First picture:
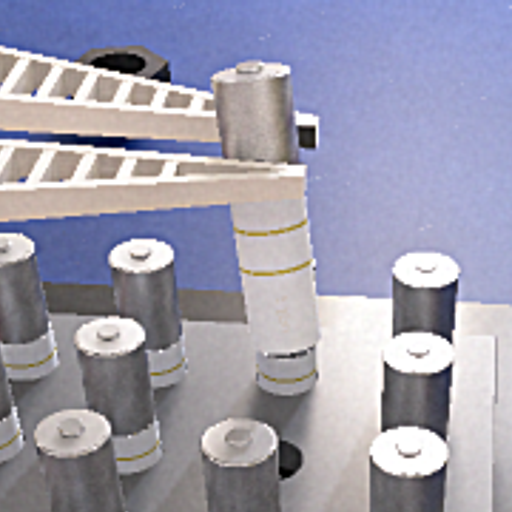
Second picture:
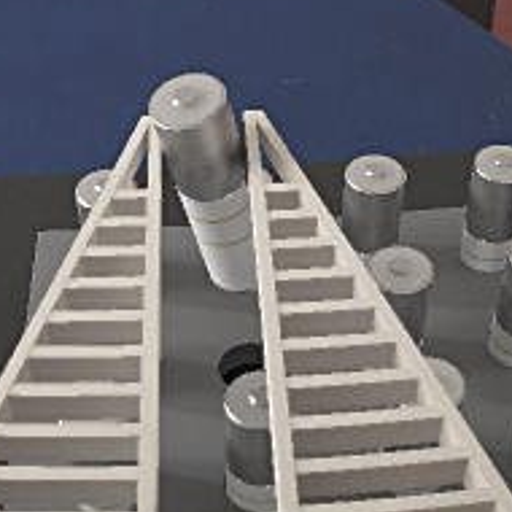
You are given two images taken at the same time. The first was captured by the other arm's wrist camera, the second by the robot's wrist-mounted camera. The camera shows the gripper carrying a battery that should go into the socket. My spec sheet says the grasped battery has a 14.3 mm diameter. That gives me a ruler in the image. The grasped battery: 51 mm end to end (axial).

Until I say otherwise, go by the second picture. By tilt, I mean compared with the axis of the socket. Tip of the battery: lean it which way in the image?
Left
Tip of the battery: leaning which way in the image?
Right
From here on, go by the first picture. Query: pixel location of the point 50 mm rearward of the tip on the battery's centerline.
x=250, y=71
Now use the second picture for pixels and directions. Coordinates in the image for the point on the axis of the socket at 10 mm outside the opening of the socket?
x=251, y=339
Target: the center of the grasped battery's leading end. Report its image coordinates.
x=242, y=264
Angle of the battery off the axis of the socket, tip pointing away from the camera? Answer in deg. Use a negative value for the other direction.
8
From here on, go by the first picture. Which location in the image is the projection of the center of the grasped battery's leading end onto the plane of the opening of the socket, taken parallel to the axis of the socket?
x=291, y=456
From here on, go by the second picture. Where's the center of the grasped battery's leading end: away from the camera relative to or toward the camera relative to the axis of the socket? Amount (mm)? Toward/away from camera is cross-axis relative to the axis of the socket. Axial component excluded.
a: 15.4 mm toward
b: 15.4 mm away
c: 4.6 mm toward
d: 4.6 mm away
d
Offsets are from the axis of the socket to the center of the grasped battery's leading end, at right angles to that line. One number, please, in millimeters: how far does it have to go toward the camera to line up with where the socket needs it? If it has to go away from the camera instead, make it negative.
+4.6 mm
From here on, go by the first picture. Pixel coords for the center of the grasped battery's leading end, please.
x=286, y=342
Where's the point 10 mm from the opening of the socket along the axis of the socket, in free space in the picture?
x=267, y=423
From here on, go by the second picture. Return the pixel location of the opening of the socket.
x=251, y=367
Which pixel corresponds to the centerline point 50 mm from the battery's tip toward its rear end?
x=186, y=99
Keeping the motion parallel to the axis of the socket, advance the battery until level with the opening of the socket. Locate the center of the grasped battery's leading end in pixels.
x=243, y=352
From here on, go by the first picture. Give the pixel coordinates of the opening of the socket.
x=269, y=460
